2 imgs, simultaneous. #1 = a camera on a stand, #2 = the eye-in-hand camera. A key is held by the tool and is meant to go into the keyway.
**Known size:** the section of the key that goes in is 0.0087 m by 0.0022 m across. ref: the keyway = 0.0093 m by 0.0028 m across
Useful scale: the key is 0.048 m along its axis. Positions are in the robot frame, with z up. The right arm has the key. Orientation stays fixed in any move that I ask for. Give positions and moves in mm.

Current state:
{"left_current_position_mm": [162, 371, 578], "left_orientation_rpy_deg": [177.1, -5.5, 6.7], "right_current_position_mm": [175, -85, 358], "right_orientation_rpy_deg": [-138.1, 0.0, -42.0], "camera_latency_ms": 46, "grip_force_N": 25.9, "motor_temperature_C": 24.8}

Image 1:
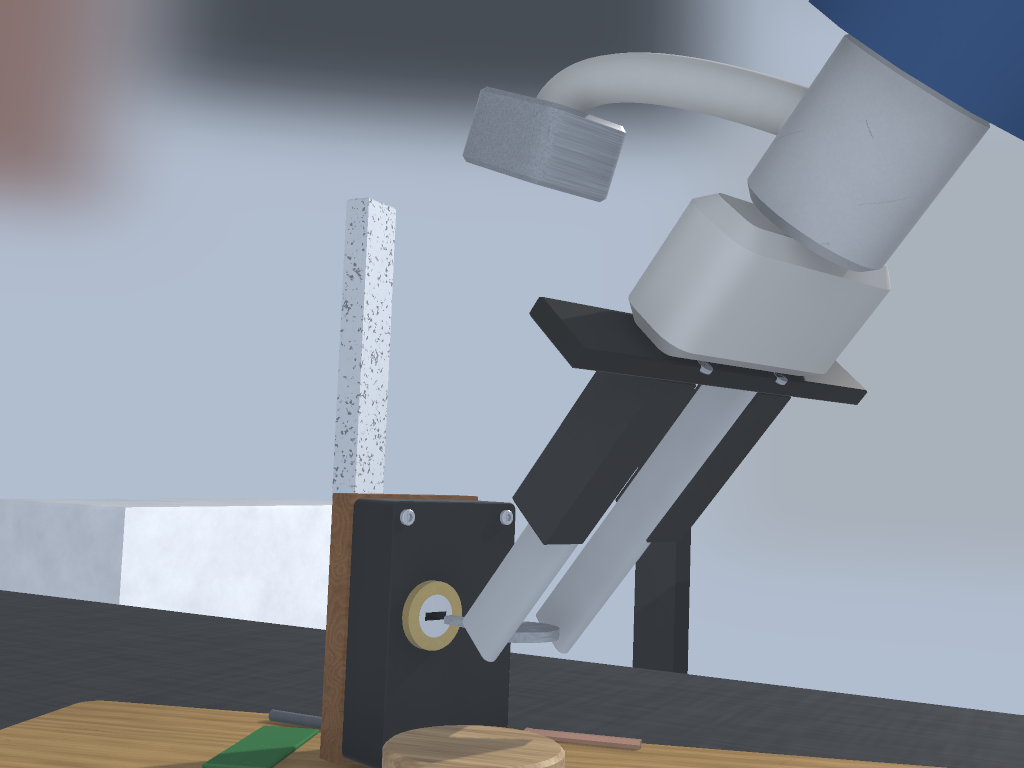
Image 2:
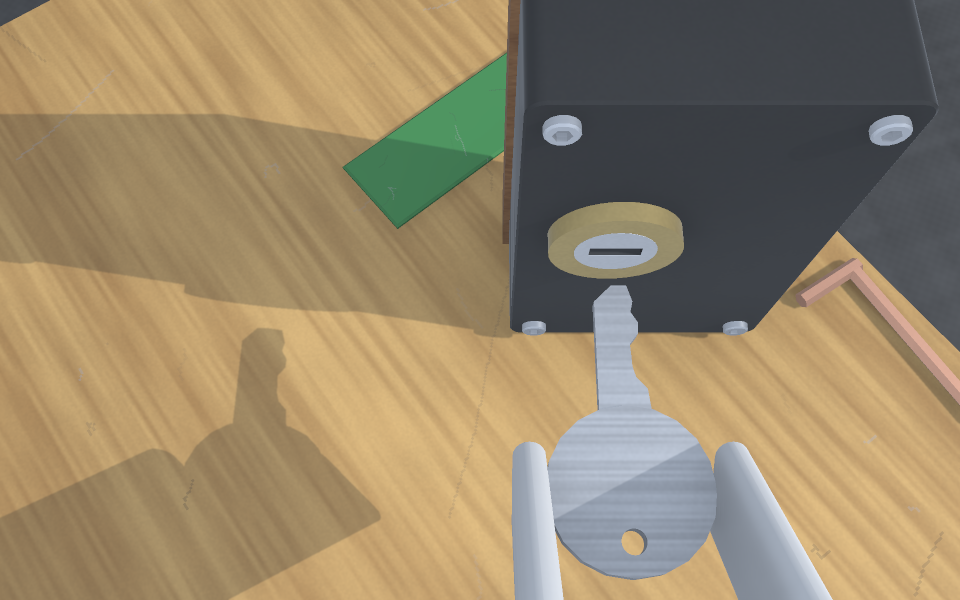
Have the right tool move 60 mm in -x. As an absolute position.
[115, -85, 358]
